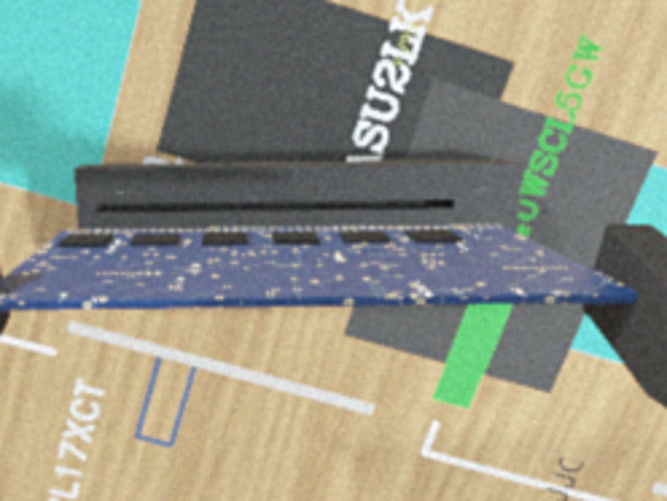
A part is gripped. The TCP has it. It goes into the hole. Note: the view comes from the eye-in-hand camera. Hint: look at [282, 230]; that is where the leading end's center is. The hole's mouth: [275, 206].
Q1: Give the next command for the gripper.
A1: It's lined up and straight, so slide it straight in.

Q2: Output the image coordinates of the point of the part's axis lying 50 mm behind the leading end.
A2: [303, 290]

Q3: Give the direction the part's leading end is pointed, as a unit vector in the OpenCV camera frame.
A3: [-0.01, -0.27, 0.96]

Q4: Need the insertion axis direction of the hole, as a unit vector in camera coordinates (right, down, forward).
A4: [-0.02, -0.27, 0.96]

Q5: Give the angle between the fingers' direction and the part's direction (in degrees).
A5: 17.0 deg

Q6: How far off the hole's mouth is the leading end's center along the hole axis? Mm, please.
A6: Can't tell exactly when looking along the axis: about 29 to 50 mm. A look from the side would settle it.

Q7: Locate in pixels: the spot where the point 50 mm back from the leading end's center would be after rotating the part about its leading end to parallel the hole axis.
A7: [303, 290]

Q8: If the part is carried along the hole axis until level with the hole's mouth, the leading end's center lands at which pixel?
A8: [274, 205]

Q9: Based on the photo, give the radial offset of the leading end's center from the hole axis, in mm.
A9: 0.4 mm
